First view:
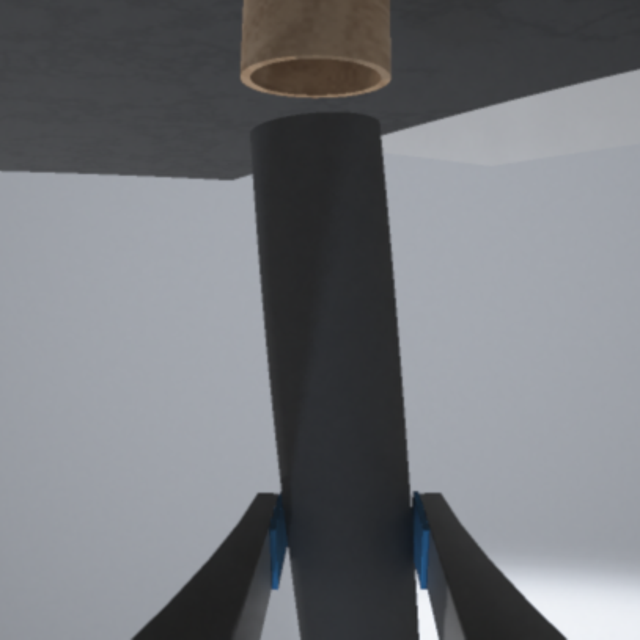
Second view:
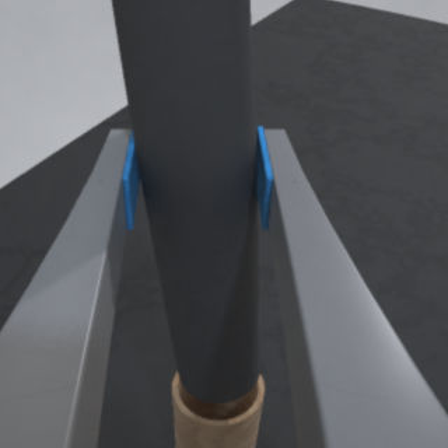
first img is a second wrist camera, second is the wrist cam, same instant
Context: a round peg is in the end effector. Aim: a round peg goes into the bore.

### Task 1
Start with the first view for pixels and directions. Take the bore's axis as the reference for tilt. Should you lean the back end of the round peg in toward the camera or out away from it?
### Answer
away
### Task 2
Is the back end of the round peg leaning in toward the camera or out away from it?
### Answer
toward
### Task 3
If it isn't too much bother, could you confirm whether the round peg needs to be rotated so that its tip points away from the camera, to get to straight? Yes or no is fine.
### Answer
No
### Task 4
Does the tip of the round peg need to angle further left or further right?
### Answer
Further right
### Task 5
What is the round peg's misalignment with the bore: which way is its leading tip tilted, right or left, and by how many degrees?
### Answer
Left, 5 degrees
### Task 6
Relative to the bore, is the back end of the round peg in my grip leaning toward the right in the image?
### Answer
Yes
